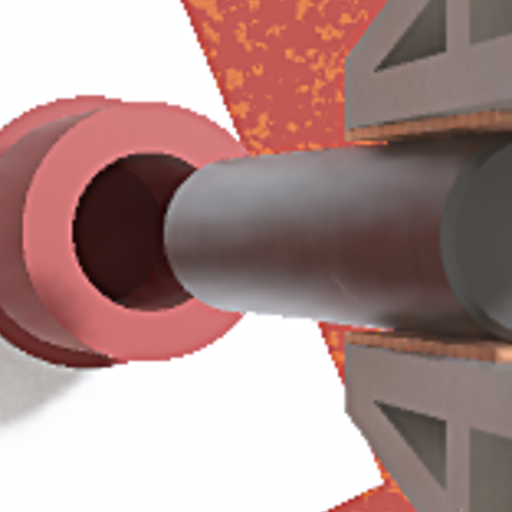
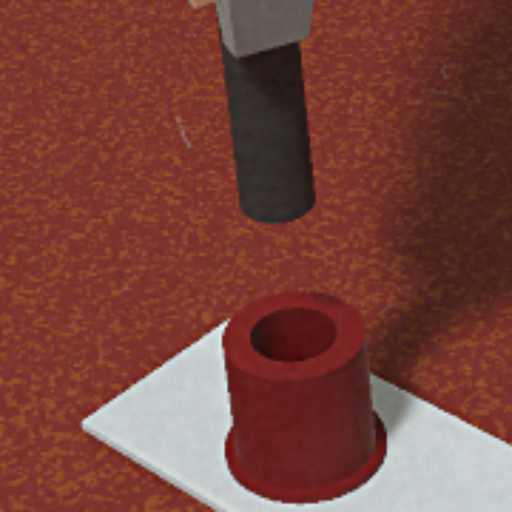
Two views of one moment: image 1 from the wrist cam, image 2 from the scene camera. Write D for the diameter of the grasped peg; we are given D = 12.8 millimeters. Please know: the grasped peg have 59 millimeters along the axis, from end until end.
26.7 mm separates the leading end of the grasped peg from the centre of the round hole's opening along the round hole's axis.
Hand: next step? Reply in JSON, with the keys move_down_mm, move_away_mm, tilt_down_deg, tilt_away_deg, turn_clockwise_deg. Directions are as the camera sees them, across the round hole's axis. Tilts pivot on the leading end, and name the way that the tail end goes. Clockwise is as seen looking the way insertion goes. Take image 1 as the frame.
{"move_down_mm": -0.3, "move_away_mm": -0.1, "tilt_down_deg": 0, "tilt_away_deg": 0, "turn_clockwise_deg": 0}
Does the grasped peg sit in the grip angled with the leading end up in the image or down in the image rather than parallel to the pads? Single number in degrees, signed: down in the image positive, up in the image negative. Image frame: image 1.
0
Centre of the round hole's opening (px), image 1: (150, 231)
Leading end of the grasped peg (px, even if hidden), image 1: (236, 234)
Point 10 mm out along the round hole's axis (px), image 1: (179, 231)
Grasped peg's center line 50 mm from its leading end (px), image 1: (481, 236)
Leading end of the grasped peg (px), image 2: (277, 204)
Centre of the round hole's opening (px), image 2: (293, 334)
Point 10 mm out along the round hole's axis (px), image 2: (288, 286)
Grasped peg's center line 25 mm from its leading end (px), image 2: (263, 75)
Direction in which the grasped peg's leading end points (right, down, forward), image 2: [0.11, 0.89, 0.43]
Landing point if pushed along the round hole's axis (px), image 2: (292, 333)
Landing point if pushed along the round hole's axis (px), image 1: (151, 234)
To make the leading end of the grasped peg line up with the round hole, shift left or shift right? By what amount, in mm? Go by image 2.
Right, 0.2 mm
